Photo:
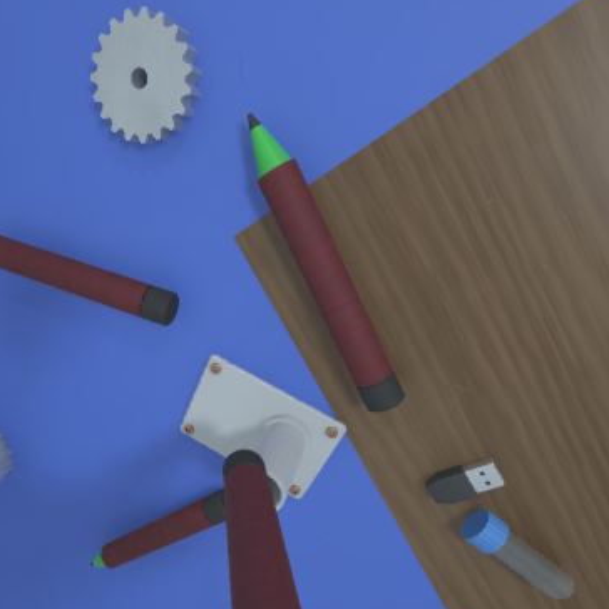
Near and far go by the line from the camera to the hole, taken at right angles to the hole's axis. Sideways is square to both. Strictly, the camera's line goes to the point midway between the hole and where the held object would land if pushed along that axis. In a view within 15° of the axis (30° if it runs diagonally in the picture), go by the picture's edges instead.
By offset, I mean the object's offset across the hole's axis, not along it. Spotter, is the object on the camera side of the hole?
Yes

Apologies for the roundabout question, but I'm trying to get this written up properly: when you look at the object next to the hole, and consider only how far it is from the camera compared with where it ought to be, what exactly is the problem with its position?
It's too close to the camera

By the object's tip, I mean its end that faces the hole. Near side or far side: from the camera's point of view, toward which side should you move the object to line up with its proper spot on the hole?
Far side

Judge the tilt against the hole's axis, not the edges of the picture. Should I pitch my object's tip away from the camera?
No.

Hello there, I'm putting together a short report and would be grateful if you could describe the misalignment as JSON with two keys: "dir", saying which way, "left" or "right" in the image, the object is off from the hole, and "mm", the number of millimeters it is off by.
{"dir": "left", "mm": 10.3}

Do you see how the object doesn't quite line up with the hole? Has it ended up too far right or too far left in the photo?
It's ended up too far left.

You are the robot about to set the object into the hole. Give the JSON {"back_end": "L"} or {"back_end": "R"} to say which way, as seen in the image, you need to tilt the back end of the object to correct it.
{"back_end": "L"}
